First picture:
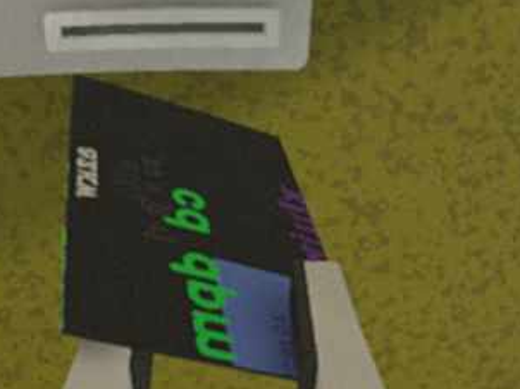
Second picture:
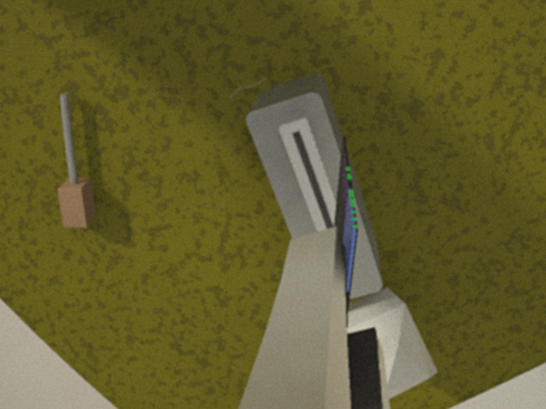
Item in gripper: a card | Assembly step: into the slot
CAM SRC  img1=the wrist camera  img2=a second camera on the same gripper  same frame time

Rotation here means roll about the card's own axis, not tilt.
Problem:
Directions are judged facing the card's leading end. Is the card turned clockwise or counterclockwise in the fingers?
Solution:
counterclockwise
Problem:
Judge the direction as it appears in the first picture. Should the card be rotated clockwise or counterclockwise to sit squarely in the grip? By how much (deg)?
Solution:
counterclockwise, 23.9°
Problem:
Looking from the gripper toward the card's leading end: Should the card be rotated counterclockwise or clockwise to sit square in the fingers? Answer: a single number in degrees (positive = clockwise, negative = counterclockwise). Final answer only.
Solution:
-23.9
